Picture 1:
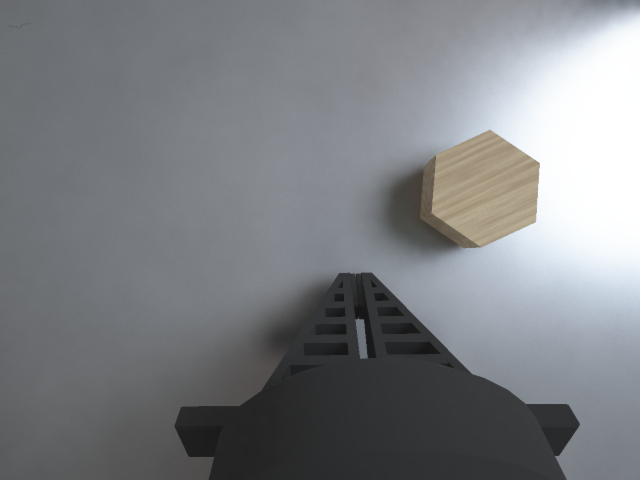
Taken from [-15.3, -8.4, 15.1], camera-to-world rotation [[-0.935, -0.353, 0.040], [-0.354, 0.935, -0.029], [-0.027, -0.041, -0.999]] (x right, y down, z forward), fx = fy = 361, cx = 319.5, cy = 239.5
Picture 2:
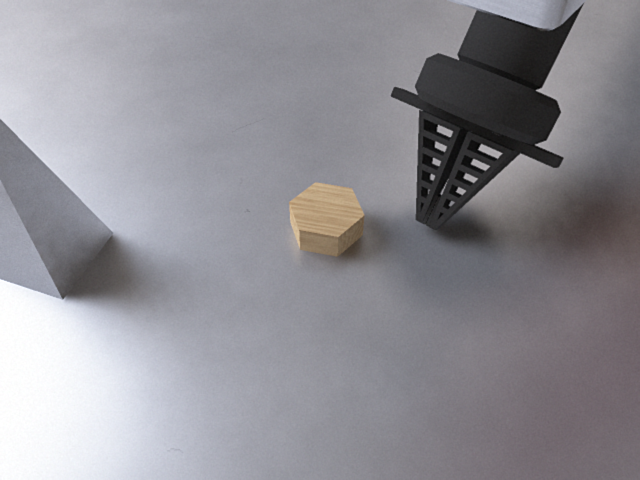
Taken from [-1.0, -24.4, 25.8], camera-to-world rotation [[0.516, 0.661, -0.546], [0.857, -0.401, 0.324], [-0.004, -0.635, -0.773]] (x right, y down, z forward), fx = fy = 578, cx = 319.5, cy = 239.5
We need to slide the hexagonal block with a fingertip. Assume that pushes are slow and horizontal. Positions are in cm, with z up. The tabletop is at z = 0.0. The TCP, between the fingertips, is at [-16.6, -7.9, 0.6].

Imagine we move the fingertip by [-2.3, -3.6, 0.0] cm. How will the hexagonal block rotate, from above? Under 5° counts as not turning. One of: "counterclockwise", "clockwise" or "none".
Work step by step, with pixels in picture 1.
The push goes from [355, 279] to [441, 214].
In picture 1, it goes mostly right.
The center of mass is at [476, 192].
The push's line passes through the center of mass.
Pushing right, through the center of mass, slides it with almost no turn.
Answer: none
